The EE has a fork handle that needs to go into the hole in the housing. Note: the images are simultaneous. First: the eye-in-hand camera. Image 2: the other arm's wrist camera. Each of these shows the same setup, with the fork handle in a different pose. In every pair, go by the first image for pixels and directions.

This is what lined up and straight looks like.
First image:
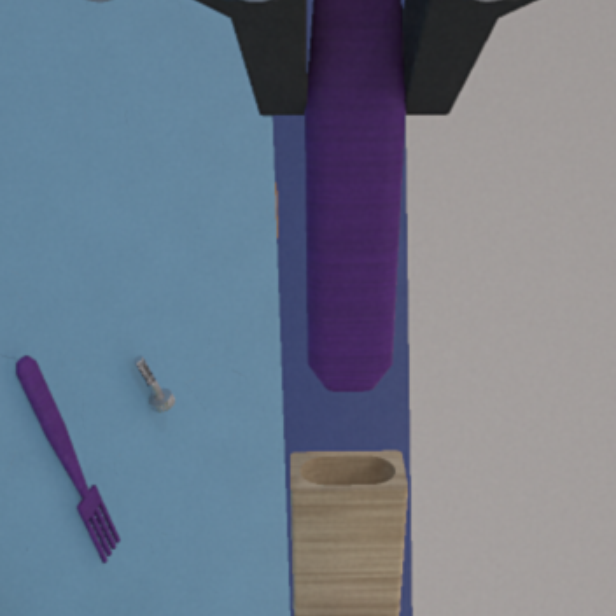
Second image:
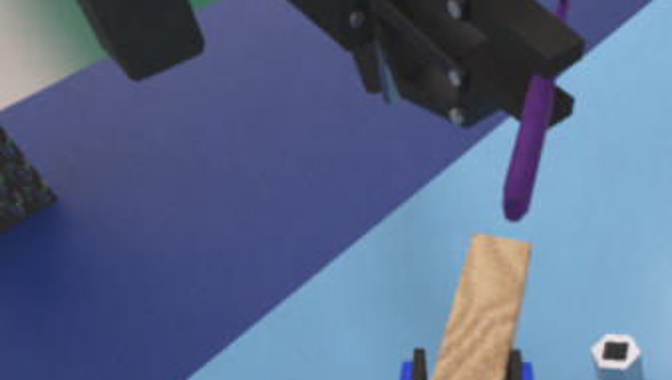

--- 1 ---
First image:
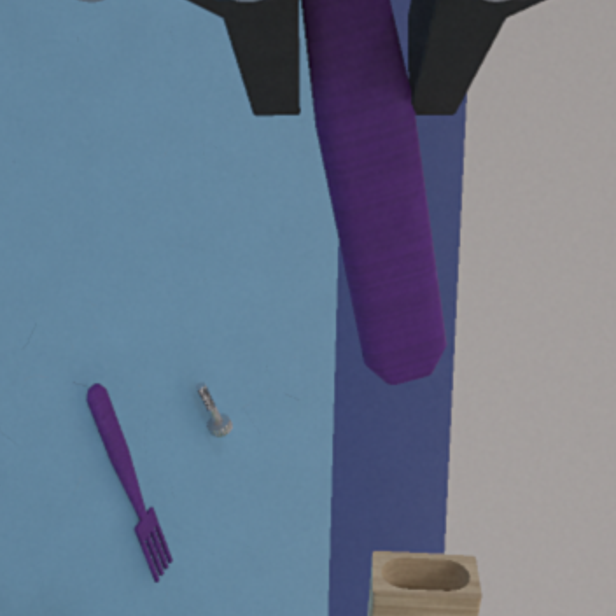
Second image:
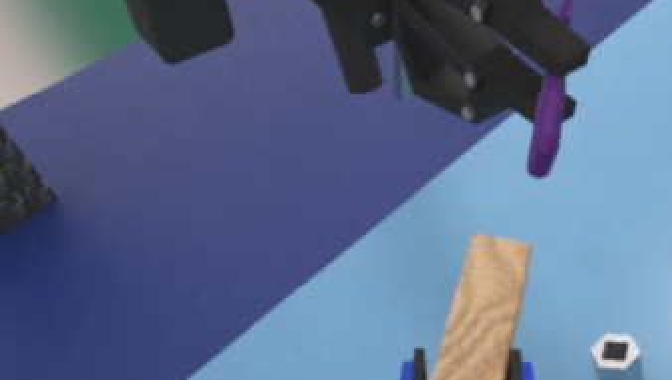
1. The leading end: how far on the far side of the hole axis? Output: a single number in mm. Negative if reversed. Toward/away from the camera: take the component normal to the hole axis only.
3.0

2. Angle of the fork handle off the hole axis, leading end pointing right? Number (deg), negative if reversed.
13.3
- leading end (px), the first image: (409, 375)

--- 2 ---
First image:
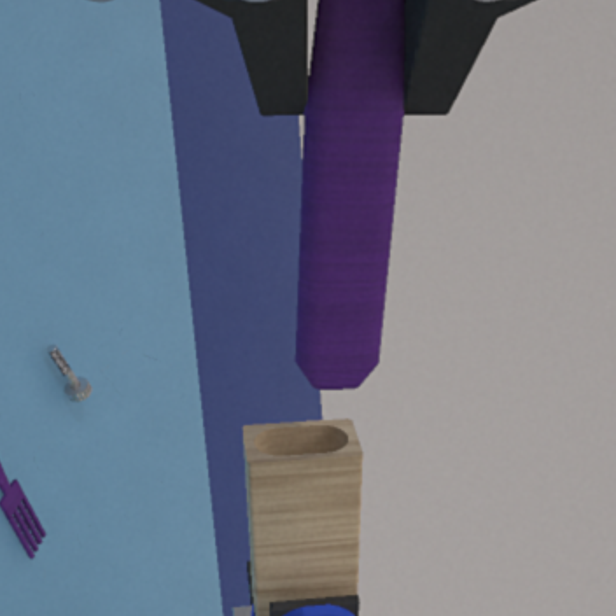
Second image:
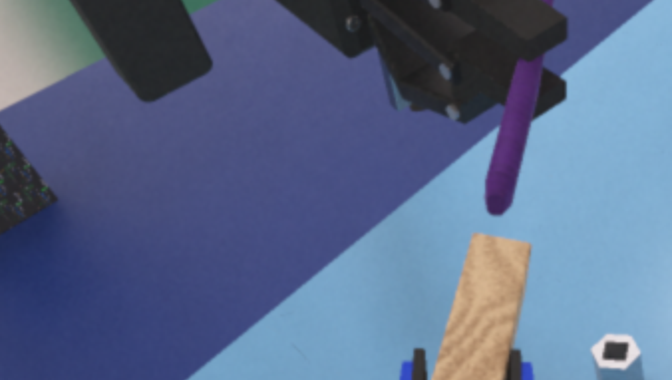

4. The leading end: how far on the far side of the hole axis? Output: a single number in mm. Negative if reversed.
-2.9

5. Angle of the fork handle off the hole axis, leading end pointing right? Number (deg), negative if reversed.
-2.8
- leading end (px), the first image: (335, 384)
